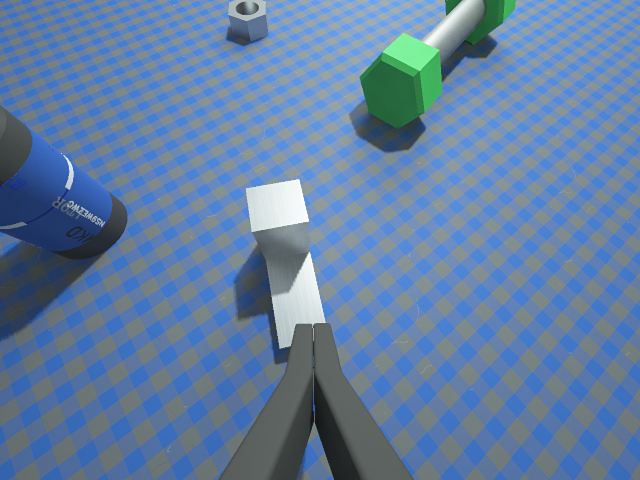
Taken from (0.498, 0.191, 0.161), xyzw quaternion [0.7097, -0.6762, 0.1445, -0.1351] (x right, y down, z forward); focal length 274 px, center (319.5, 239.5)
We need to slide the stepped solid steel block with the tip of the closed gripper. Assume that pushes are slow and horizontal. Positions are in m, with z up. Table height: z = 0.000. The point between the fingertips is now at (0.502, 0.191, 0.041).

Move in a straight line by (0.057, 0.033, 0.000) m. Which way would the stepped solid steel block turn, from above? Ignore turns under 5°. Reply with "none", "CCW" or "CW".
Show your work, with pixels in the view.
The push goes from (313, 346) to (252, 218).
In the view, it goes mostly up.
The center of mass is at (287, 252). Projected to the push's height, it's at (283, 237).
The push's line passes left of the center of mass.
Pushing up, left of the center of mass, turns it clockwise.
Answer: CW
